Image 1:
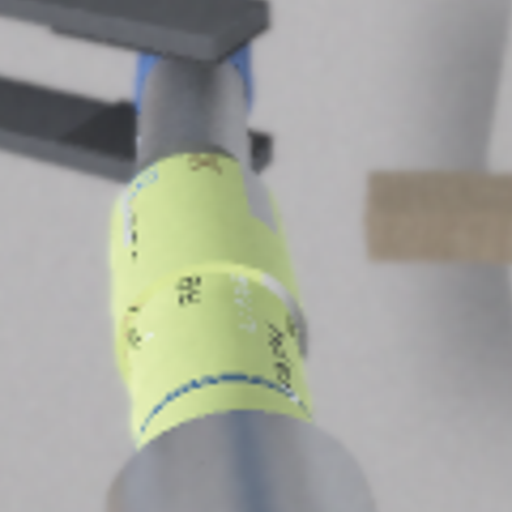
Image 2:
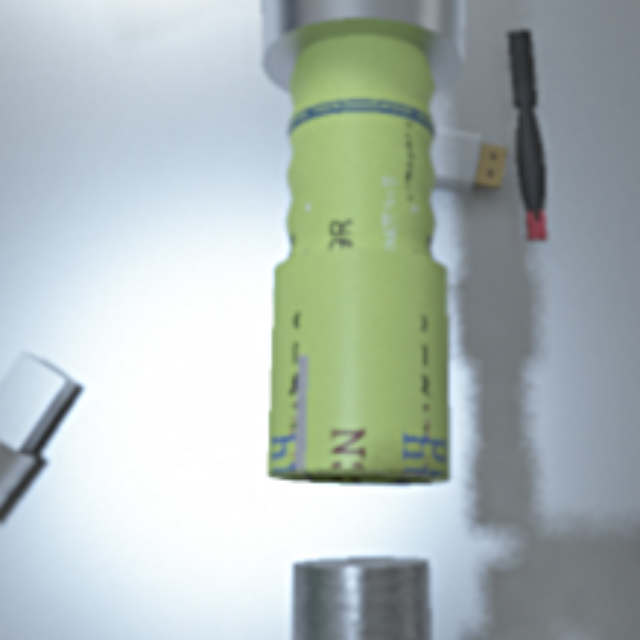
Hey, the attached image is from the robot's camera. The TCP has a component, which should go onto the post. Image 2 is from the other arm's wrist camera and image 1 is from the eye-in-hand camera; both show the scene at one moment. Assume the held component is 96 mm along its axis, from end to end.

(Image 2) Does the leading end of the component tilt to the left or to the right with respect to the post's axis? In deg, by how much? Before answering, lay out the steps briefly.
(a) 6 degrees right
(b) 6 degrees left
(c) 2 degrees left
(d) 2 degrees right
Leading end at (357, 480)
50 mm back along its center line: (362, 34)
If it were straight, that would be at (348, 18)
The difference has a component of 14.0 px to the right
At about 8.9 px/mm, that's 14.0 / 8.9 = 1.6 mm
Its rear end leans asin(1.6 / 50) = 2° that way, so its leading end points to the left
So: c
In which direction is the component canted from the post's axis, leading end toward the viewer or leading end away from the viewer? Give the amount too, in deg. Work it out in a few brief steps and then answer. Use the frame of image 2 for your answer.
If it were straight, the component would be seen about 90° from end-on
It's seen about 94° from end-on
Its rear end leans 94 - 90 = 4° away from the viewer, so its leading end points toward the viewer
So: toward, 4 degrees
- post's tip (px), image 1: (191, 193)
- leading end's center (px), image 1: (195, 227)
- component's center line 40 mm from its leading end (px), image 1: (230, 473)
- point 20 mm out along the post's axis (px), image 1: (190, 288)
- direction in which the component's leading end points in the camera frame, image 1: [-0.06, -0.37, 0.93]
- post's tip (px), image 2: (360, 561)
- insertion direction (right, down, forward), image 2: [0.02, 0.98, -0.22]
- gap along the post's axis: 7.8 mm
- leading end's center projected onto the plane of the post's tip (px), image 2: (359, 560)
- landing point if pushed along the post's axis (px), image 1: (196, 193)
